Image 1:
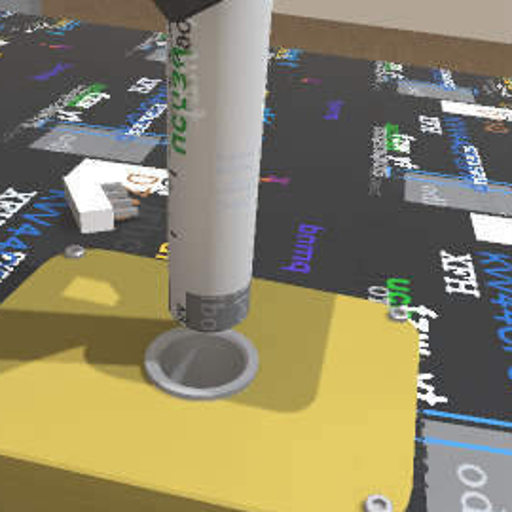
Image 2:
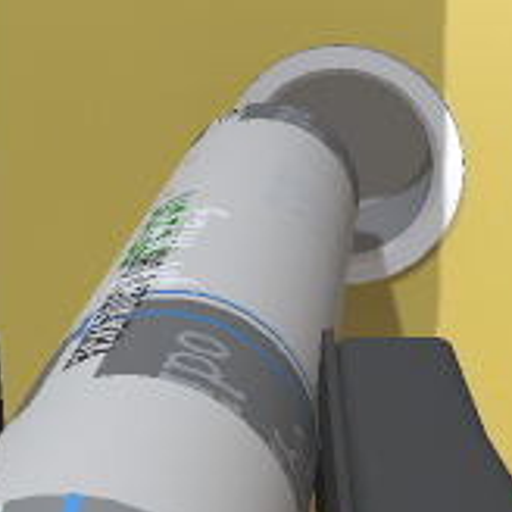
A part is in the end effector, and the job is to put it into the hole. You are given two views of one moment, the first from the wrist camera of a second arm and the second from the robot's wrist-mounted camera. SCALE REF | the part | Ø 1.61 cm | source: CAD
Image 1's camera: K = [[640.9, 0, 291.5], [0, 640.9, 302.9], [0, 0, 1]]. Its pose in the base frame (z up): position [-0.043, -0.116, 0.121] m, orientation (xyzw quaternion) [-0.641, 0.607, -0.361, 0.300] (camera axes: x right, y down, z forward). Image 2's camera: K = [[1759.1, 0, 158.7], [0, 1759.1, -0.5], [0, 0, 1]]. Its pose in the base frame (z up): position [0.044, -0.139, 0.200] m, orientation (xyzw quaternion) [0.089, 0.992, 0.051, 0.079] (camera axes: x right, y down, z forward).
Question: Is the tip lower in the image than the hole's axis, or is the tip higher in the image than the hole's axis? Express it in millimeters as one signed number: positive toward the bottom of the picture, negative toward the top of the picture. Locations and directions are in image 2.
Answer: 0.7
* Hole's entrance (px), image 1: [202, 357]
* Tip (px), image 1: [208, 314]
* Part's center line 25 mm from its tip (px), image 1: [212, 203]
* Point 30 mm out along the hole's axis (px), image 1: [206, 224]
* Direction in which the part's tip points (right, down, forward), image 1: [-0.10, 0.82, 0.56]
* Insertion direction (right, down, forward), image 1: [-0.10, 0.82, 0.56]
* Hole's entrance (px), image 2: [340, 166]
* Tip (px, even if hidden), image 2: [271, 186]
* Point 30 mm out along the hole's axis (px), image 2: [321, 247]
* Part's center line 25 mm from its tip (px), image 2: [243, 257]
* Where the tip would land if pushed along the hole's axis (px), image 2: [276, 171]
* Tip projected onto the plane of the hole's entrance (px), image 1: [208, 339]
